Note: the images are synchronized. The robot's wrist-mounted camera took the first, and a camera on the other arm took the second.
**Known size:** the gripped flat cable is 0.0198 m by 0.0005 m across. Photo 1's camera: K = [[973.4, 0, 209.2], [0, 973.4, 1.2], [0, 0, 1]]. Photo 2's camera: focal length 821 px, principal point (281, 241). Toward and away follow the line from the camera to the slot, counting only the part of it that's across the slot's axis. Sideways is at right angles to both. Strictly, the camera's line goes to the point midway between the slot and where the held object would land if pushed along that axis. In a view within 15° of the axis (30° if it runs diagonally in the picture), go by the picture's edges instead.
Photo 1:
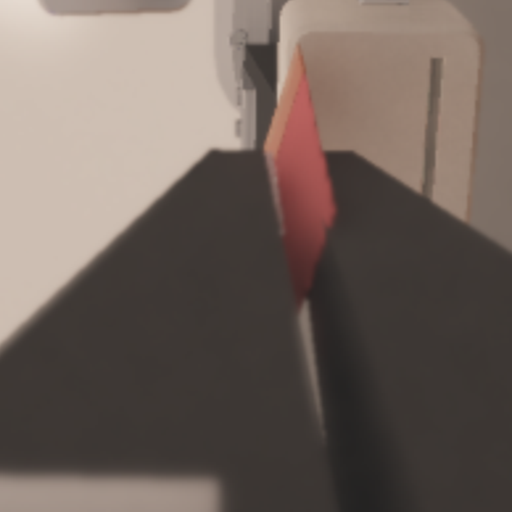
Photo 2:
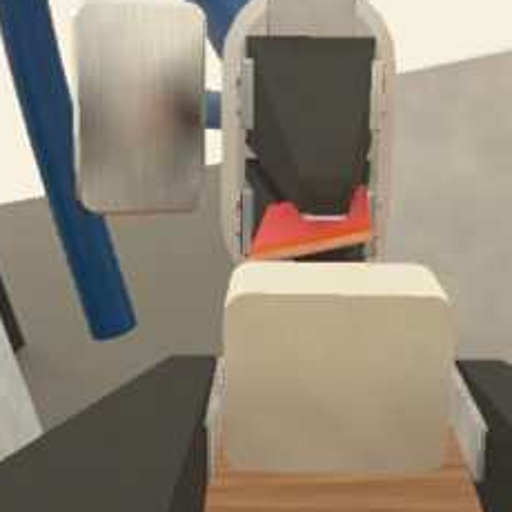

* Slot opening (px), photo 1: (432, 133)
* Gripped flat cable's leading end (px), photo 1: (277, 111)
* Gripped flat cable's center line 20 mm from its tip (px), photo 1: (286, 185)
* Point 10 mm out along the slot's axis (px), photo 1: (449, 163)
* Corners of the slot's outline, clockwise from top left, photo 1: (432, 58), (443, 59), (432, 204), (421, 204)
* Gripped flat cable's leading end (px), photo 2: (308, 251)
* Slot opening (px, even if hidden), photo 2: (325, 383)
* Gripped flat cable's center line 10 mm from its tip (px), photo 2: (311, 235)
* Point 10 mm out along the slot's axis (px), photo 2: (322, 358)
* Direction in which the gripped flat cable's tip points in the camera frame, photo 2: [-0.07, 0.25, -0.96]
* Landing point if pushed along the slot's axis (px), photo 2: (308, 253)
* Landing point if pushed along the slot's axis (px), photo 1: (276, 108)
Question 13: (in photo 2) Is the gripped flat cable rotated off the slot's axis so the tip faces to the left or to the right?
Left
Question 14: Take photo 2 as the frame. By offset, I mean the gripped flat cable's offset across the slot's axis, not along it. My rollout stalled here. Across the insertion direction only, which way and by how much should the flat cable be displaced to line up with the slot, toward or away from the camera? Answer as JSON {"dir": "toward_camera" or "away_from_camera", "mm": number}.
{"dir": "away_from_camera", "mm": 21}
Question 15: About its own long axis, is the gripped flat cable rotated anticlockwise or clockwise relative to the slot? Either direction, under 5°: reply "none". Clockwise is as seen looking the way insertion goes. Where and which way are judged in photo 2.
Clockwise
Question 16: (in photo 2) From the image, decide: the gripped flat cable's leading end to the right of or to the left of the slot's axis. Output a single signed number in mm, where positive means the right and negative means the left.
0
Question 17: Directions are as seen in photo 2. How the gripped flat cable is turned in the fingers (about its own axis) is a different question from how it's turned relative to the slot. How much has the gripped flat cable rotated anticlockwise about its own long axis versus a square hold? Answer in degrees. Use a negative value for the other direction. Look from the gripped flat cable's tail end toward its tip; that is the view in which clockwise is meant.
-14
